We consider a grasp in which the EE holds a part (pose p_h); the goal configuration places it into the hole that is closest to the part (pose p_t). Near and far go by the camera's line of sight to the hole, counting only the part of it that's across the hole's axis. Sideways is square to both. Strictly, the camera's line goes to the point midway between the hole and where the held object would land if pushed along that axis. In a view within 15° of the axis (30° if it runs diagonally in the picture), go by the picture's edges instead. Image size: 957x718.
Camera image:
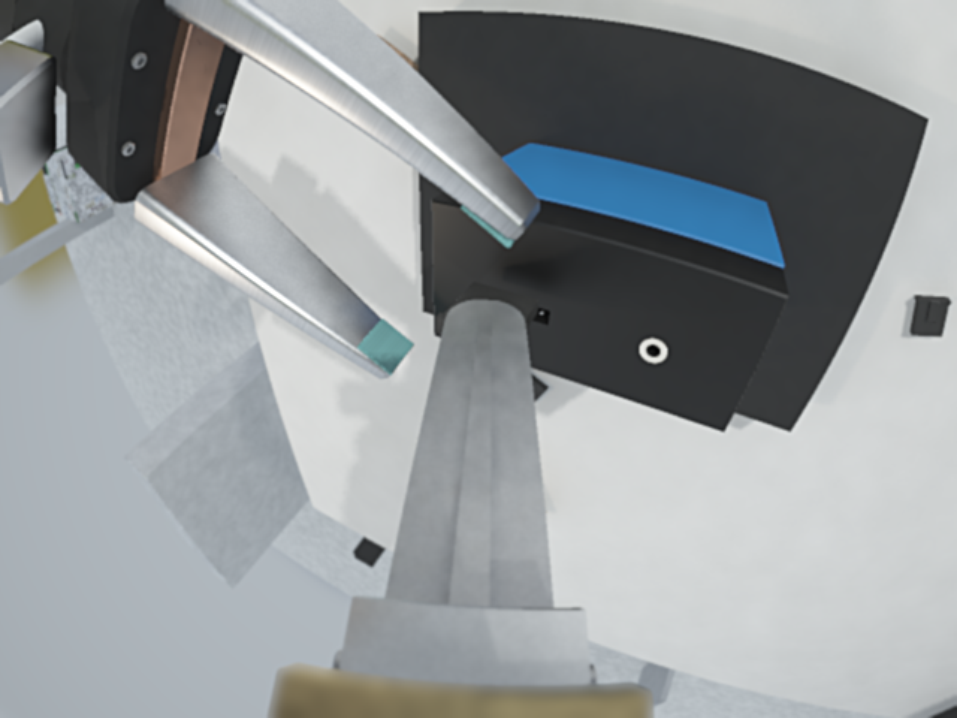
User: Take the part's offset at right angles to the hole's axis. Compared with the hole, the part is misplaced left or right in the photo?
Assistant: Left

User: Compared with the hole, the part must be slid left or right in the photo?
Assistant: Right

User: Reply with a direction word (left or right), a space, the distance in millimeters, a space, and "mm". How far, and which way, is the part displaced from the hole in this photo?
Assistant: left 5.1 mm

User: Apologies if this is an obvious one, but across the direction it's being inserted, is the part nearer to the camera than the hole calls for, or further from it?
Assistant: nearer

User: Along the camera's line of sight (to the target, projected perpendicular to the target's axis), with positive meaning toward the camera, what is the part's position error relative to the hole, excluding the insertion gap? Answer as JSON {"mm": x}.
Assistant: {"mm": 5.9}
